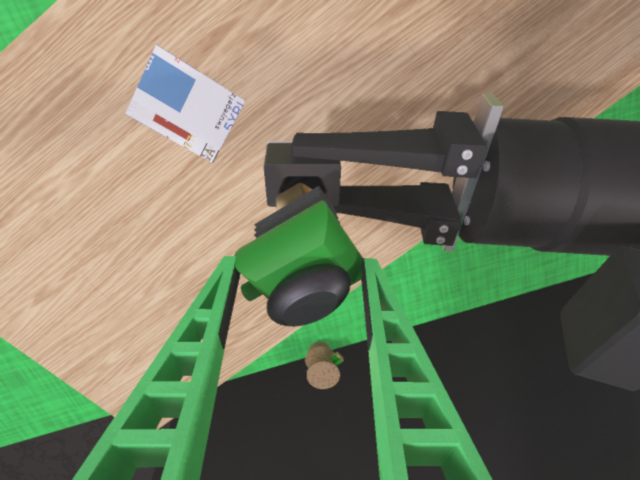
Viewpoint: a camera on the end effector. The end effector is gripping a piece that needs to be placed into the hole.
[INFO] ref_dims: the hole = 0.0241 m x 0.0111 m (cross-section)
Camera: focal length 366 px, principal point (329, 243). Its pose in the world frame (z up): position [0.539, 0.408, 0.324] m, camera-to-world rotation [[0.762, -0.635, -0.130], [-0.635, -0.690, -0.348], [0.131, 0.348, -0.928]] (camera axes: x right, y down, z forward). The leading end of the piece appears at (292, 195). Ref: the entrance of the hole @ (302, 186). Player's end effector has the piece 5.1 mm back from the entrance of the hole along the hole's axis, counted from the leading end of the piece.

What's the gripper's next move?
Tilt the piece's tail end 5° left and 5° farther from the camera, pivoting on its tip. Twist it 31° clockwise, as seen from its tail end. Move the piece 5.6 mm right and 2.1 mm closer to the camera. Then push it straight in.
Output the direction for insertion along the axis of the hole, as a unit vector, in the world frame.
[0.28, 0.23, -0.93]
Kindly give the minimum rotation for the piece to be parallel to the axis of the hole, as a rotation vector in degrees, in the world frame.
[1, -7, -2]
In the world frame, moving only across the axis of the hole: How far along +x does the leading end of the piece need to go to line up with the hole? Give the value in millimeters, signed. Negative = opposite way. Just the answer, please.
+5.4
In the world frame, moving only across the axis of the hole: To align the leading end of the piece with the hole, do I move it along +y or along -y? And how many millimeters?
2.3 mm -y
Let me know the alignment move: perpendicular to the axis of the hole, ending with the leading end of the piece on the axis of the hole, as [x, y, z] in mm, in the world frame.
[5.4, -2.3, 1.0]
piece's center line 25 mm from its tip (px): (296, 221)
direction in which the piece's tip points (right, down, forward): [-0.16, -0.59, 0.79]
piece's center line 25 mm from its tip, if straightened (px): (291, 225)
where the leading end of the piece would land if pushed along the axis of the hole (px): (292, 189)
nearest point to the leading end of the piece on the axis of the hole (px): (303, 192)
